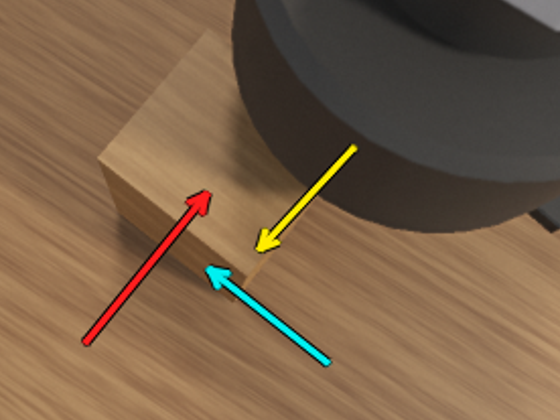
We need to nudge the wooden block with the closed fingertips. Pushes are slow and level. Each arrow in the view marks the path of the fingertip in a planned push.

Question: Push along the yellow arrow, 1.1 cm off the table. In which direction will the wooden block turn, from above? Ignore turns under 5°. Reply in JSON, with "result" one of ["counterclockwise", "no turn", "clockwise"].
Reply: {"result": "clockwise"}
